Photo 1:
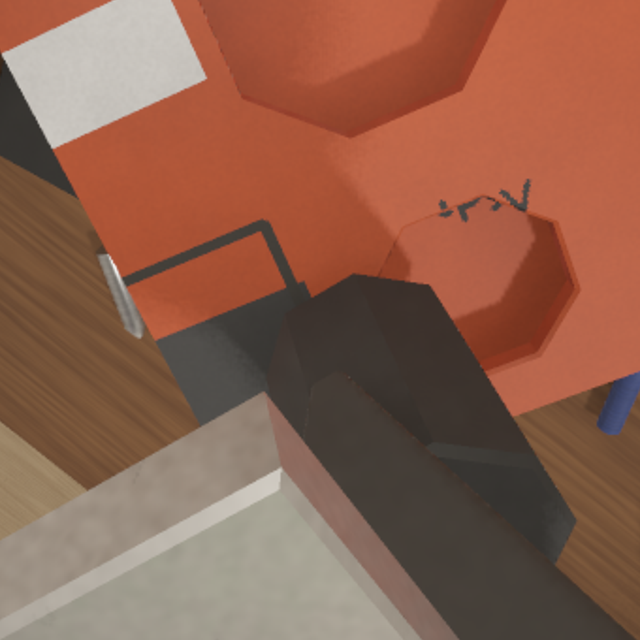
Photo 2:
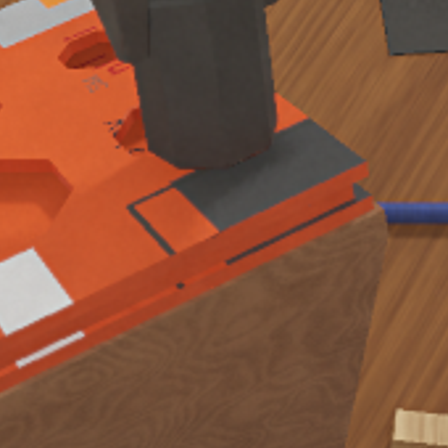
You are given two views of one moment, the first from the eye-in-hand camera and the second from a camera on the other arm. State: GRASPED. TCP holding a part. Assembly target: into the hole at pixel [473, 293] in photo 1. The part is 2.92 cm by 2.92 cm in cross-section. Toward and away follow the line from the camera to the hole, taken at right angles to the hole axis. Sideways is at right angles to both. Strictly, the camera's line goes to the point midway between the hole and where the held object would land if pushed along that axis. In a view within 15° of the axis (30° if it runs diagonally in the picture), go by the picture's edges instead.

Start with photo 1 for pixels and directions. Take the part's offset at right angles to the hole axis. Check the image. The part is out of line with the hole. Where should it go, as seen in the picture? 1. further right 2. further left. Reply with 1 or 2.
1
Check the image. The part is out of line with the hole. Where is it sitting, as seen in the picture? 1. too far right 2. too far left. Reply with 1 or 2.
2
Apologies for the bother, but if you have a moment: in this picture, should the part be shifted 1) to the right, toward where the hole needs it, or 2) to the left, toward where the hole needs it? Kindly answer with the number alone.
1
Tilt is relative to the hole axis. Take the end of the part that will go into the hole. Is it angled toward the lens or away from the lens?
Toward the lens
